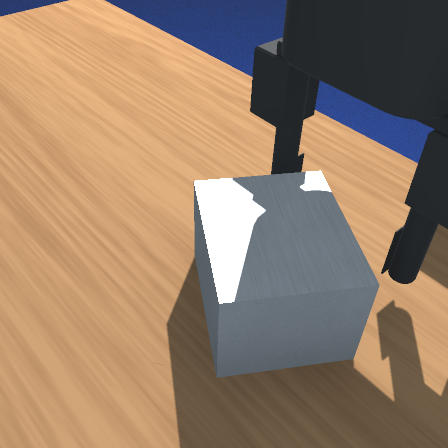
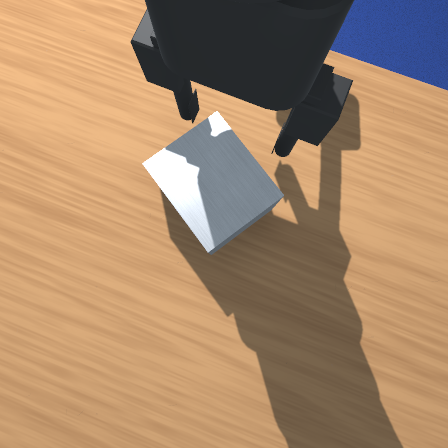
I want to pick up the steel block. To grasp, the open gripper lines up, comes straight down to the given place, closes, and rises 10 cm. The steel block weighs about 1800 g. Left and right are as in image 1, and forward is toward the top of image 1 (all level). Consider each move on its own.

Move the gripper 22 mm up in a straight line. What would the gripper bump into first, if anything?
Nothing

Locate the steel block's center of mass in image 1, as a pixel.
[271, 267]

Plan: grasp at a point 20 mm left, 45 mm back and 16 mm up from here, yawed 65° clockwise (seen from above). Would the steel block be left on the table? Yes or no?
Yes

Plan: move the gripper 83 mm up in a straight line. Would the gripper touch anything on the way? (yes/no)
no

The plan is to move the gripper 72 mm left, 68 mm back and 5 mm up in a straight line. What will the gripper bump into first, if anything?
The steel block

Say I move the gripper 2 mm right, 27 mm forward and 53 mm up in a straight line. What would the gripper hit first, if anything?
Nothing
